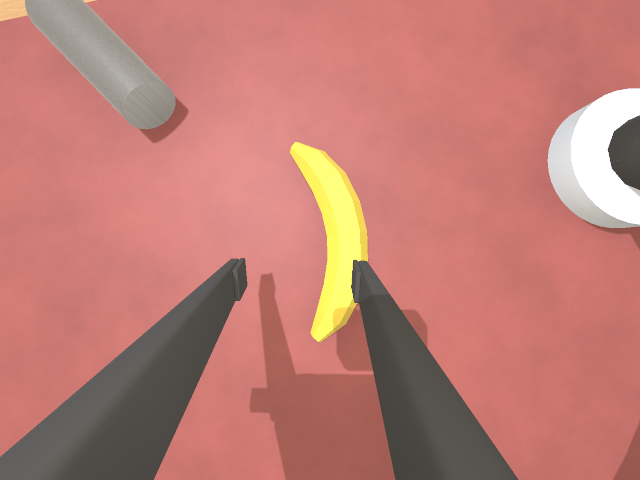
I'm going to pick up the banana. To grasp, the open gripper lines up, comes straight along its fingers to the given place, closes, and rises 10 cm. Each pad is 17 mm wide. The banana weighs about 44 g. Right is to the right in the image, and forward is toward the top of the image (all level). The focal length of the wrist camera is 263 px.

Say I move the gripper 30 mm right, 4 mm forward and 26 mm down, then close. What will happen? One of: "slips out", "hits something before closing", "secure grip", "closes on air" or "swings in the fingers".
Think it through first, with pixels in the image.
Open fingertips: (304, 263) and (392, 265)
Their height above the table: 10 mm
Way in: clear.
The fingers overlap it by 17 mm from their tips.
Width at the pads: 27 mm
Once gripped, the pads press on it head-on.
Weight: about 44 g
Center of mass: (336, 235)
The pads can hold that.
Answer: secure grip
